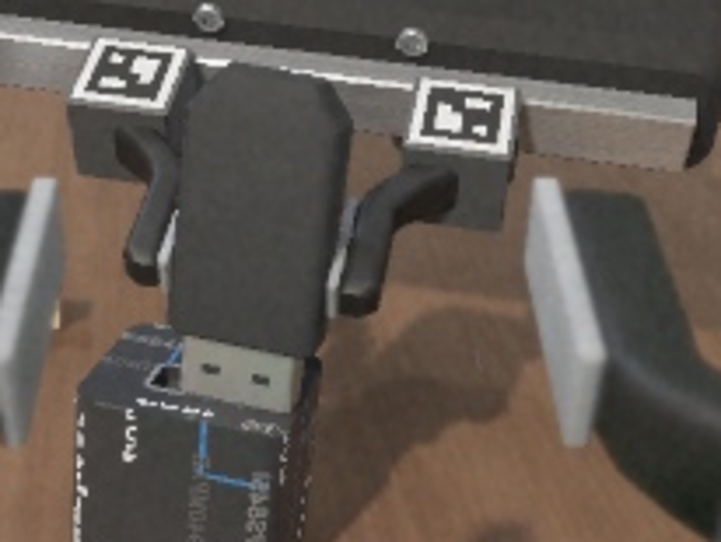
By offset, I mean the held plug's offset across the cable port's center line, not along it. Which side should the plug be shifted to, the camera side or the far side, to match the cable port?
The far side, 3.0 mm.
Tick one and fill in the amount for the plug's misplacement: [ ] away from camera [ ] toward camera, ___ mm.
Toward camera, 3.0 mm
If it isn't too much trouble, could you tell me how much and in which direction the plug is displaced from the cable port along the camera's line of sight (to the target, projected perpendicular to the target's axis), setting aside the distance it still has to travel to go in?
3.0 mm toward the camera
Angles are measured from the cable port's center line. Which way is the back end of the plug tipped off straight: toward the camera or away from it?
The back end is tipped away from the camera.
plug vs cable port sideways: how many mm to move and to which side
4.1 mm, left
